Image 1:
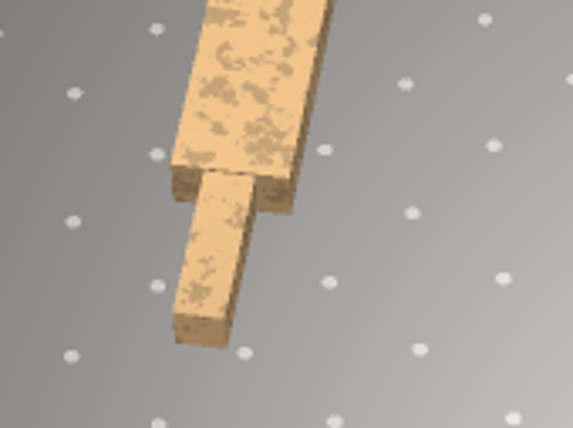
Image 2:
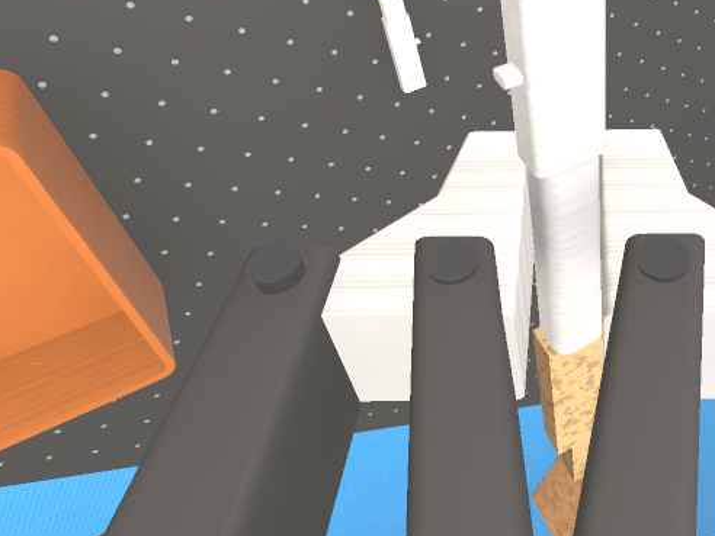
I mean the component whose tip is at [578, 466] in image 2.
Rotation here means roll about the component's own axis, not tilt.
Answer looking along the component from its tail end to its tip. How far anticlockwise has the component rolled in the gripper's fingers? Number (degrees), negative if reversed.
31
